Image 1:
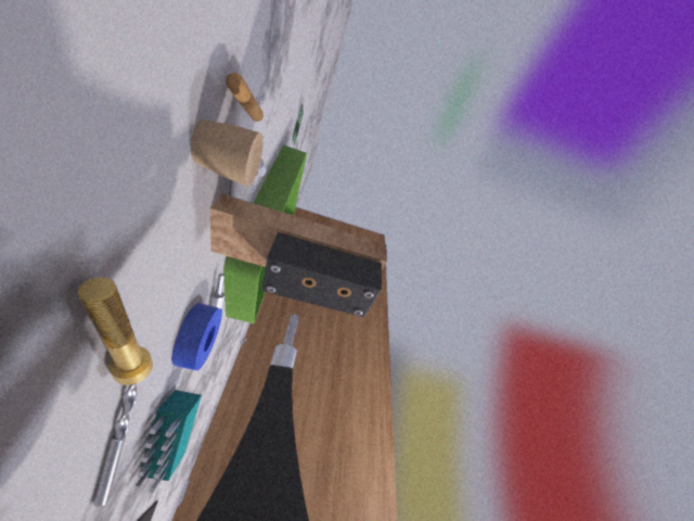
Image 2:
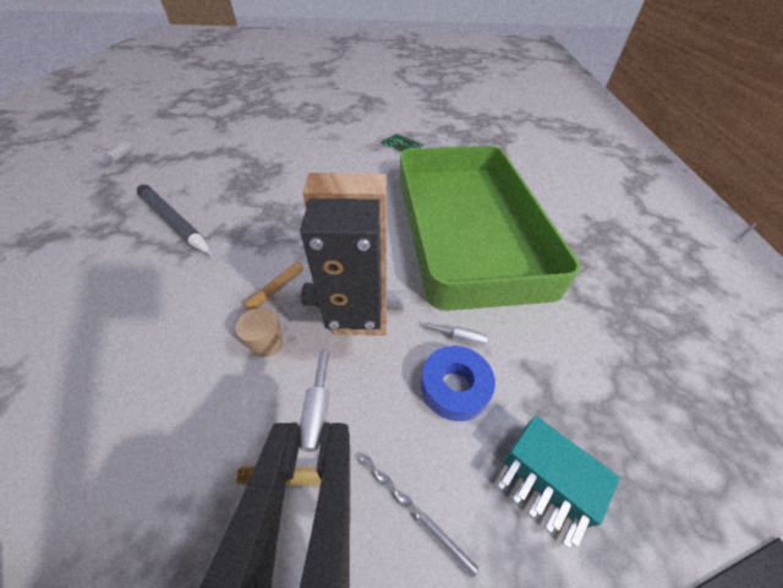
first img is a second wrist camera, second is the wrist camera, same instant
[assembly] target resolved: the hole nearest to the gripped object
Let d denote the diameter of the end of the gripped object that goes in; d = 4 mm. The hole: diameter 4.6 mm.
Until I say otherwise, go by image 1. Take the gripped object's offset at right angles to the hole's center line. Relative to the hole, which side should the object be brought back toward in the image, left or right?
Right
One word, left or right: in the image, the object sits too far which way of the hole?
left
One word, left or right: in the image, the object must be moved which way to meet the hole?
right
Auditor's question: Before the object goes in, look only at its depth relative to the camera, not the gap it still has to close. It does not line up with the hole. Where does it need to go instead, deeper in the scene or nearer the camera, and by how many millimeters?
Deeper in the scene, 3 mm
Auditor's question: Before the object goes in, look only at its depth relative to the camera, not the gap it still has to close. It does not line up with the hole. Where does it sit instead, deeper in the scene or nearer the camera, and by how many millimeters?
Nearer the camera, 3 mm
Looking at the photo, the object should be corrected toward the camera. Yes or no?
No
